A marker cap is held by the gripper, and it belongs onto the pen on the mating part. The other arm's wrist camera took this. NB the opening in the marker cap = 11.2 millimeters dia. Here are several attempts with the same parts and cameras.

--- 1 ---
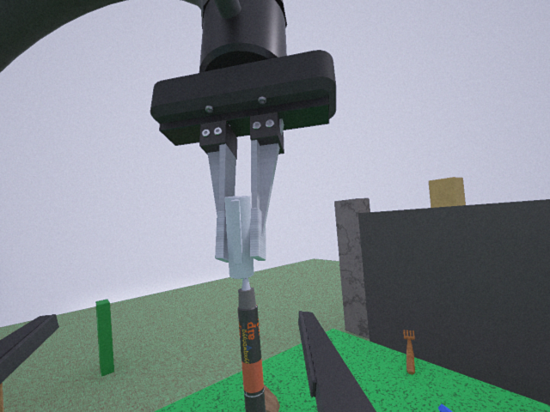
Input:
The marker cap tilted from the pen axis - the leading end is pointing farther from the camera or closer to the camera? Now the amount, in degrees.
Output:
8.6° farther
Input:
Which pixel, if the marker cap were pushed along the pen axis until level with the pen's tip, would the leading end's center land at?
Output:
[241, 277]
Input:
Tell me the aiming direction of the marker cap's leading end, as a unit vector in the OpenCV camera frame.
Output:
[0.04, 0.99, 0.12]

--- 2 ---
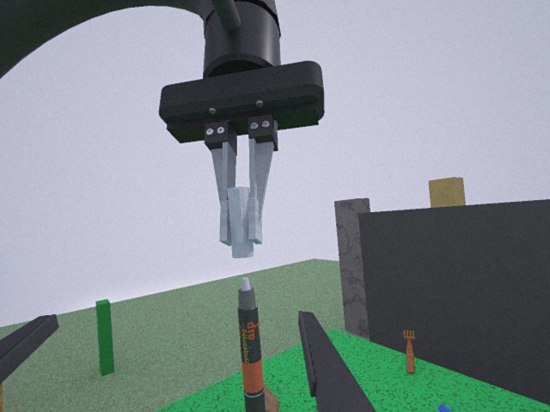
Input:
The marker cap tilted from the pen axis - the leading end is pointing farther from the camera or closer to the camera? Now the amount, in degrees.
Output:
1.6° closer
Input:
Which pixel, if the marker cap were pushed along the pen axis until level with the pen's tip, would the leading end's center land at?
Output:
[244, 270]
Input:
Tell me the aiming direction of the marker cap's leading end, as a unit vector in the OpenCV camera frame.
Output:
[0.08, 1.00, -0.06]

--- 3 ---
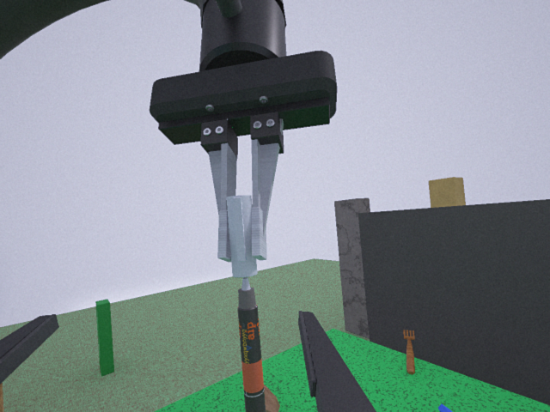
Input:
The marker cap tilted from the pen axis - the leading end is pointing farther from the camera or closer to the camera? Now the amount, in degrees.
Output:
0.0°
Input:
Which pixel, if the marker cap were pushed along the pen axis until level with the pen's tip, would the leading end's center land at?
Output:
[245, 278]
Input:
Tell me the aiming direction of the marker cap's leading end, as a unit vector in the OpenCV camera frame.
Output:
[0.08, 1.00, -0.03]

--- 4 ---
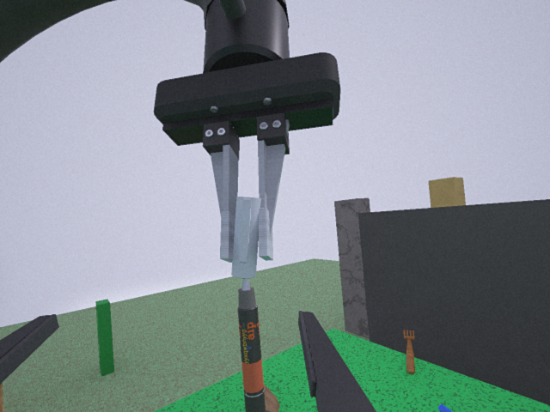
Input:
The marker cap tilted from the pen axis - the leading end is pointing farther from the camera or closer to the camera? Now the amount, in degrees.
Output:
2.6° farther
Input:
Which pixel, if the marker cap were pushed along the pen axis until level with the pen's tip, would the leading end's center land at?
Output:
[243, 277]
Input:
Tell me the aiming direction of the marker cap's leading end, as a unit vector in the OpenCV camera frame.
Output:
[-0.07, 1.00, 0.00]

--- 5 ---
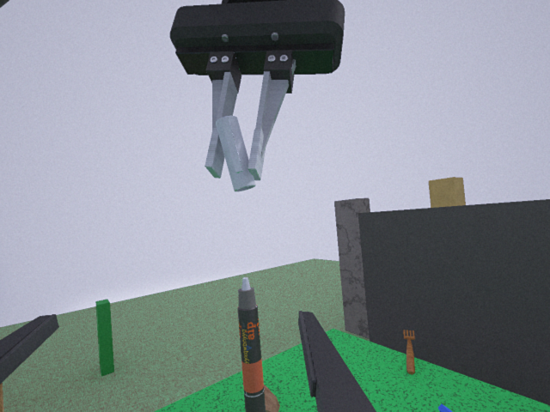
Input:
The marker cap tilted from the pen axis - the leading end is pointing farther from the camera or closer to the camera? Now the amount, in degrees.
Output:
2.6° closer
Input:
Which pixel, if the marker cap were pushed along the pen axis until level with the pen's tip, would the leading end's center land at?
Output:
[251, 272]
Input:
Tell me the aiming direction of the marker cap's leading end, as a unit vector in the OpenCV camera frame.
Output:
[0.27, 0.96, -0.05]

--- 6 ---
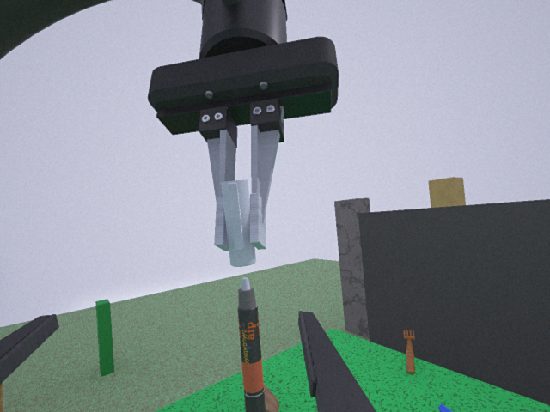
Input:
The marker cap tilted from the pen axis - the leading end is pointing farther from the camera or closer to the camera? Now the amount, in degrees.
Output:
5.9° farther
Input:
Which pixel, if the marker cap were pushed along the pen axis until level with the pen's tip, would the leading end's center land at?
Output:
[244, 280]
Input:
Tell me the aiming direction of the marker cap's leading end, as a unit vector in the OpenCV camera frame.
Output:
[0.10, 0.99, 0.08]
